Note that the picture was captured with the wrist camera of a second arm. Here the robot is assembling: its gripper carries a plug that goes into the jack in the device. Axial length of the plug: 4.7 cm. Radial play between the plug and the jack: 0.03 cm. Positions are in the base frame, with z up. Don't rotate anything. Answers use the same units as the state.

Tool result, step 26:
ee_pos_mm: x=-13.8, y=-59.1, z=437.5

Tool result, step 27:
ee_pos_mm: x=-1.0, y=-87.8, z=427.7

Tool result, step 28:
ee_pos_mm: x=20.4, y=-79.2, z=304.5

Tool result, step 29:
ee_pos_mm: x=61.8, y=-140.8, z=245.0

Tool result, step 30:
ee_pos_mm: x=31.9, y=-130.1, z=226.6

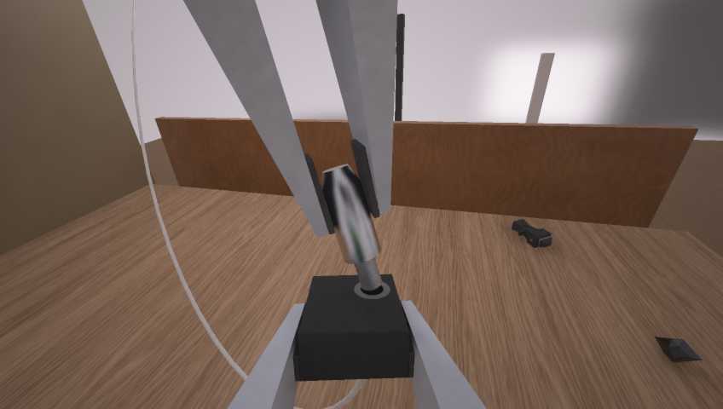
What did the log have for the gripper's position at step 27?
x=-1.0, y=-87.8, z=427.7
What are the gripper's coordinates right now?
x=31.9, y=-130.1, z=226.6
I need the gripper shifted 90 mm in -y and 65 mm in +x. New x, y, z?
x=96.9, y=-220.1, z=226.6
